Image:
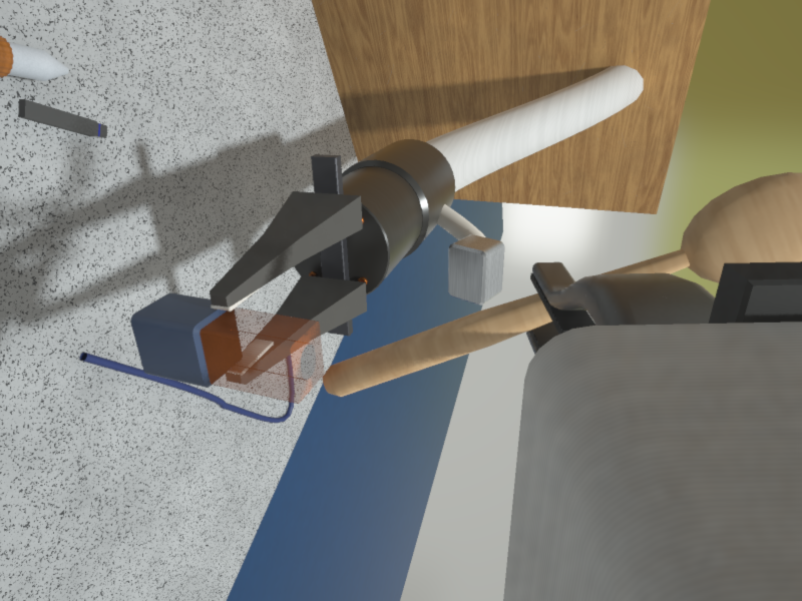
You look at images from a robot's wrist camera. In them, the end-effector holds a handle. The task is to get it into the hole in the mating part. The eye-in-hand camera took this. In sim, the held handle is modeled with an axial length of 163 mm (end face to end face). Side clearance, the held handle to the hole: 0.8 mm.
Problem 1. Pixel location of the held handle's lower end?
x=327, y=384

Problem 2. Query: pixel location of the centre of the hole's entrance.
x=308, y=361

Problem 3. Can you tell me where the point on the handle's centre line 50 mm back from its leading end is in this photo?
x=454, y=339

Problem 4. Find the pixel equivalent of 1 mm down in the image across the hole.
2.9

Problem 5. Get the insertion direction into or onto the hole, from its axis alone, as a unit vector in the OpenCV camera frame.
[-0.94, -0.14, 0.32]

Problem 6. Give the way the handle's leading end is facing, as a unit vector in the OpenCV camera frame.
[-0.88, 0.35, 0.33]

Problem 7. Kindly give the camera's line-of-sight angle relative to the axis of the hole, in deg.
63°

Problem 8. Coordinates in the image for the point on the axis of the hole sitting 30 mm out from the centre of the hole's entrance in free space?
x=388, y=377

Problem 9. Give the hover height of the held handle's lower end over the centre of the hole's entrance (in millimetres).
5 mm

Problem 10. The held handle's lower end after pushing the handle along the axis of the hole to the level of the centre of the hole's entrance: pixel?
x=314, y=381

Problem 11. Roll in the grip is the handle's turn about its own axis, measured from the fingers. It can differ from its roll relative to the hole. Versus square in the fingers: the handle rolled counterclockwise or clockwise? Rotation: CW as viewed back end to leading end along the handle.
clockwise

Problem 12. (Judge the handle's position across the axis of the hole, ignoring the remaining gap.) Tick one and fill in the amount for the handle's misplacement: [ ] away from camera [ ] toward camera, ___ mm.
Away from camera, 8 mm

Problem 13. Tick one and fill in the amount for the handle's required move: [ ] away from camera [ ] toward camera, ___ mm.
Toward camera, 8 mm

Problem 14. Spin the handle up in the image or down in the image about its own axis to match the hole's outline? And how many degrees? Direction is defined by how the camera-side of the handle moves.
down, 17°

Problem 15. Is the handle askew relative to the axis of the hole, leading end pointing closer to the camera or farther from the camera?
farther

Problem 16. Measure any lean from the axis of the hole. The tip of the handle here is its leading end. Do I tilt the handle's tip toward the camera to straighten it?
Yes.
